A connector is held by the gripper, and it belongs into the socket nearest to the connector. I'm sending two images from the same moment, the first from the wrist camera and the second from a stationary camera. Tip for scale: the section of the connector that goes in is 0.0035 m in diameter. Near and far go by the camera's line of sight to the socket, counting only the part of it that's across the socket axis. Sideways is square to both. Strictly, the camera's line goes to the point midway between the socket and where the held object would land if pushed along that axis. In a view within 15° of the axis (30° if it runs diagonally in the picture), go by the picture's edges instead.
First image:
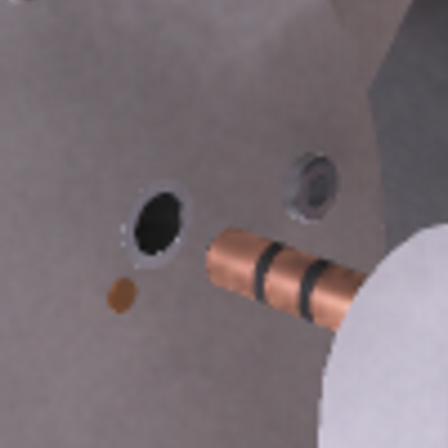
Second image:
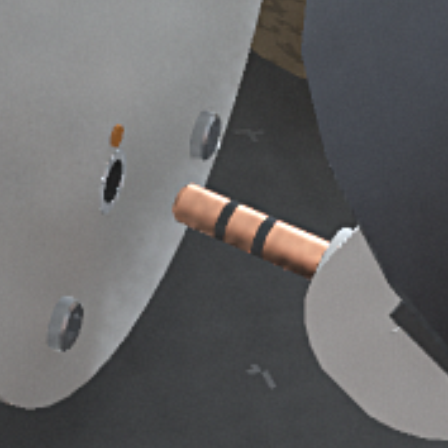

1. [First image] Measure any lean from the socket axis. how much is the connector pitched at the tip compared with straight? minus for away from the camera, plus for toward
+7.0°
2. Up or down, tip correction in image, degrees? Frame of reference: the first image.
Up 4.5°
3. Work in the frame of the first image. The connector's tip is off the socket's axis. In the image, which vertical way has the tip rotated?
Down
